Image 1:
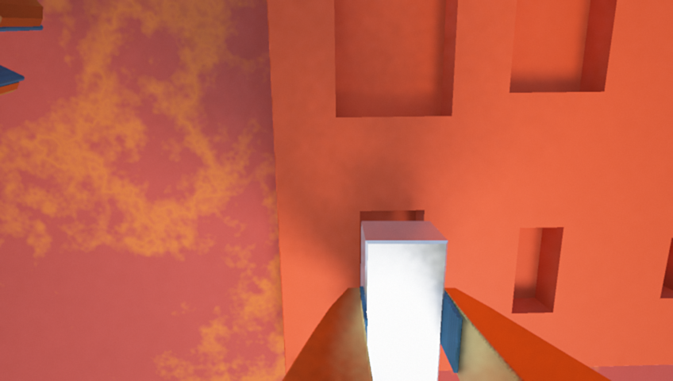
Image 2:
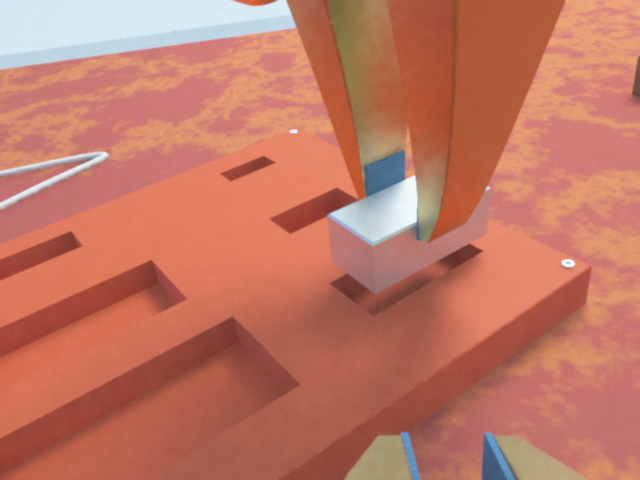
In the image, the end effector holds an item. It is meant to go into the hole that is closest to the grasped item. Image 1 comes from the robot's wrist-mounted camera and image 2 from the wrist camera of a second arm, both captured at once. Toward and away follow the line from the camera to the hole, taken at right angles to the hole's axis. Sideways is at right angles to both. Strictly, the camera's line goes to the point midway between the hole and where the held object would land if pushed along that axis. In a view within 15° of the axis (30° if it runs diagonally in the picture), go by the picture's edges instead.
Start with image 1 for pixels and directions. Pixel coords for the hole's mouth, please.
(391, 274)
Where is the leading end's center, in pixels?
(392, 286)
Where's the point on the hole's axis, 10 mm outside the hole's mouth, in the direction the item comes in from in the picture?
(396, 286)
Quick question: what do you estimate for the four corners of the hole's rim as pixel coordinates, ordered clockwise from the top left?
(359, 211), (424, 209), (419, 333), (359, 334)
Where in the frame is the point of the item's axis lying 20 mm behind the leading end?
(403, 319)
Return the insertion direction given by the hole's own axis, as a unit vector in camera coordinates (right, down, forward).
[-0.02, -0.18, 0.98]
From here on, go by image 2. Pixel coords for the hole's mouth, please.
(407, 266)
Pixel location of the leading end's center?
(410, 249)
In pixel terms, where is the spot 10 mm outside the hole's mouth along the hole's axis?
(406, 244)
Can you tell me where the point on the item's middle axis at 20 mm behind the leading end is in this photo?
(409, 200)
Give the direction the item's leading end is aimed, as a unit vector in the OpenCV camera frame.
[0.09, 0.83, 0.56]
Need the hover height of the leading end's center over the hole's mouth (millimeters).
8 mm
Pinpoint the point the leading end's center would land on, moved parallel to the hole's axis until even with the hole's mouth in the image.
(411, 266)
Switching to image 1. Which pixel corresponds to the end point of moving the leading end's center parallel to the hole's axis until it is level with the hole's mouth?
(389, 277)
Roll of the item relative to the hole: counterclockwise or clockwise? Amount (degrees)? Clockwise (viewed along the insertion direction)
0°
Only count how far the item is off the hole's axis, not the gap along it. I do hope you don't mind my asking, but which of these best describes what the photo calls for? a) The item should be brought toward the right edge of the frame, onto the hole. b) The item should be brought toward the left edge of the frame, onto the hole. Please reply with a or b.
a
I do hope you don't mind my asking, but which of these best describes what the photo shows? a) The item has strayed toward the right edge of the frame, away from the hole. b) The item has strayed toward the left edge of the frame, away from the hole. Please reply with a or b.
b
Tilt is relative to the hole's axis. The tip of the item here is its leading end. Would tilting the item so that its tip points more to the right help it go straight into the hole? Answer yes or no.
no
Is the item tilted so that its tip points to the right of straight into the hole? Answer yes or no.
yes
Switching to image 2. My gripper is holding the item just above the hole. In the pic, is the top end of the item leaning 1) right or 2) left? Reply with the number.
1
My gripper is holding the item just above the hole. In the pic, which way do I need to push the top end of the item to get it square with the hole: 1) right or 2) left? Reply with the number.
2
